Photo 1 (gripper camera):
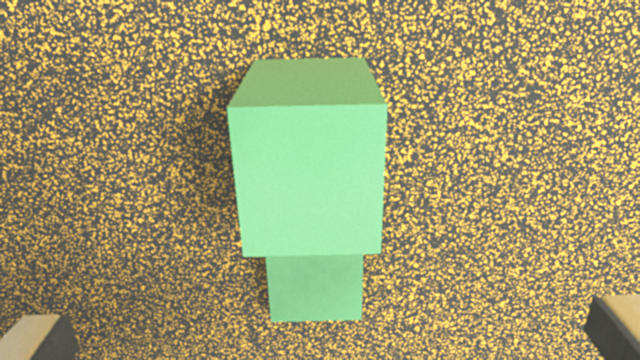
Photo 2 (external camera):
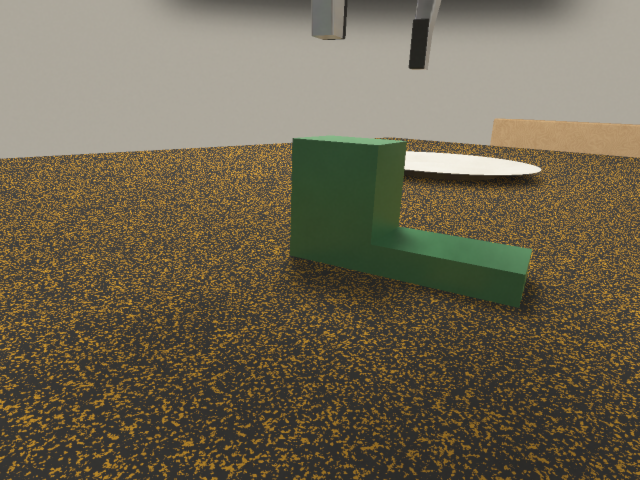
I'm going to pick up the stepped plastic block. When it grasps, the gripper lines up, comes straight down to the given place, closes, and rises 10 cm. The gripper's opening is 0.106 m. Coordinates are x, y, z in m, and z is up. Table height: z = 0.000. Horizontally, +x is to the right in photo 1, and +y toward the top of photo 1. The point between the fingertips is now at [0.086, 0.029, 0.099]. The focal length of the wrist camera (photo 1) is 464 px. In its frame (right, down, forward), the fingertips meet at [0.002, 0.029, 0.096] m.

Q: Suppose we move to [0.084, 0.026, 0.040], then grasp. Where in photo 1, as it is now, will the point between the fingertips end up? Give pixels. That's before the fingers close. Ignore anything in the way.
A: [317, 201]

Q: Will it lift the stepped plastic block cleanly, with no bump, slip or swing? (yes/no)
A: yes
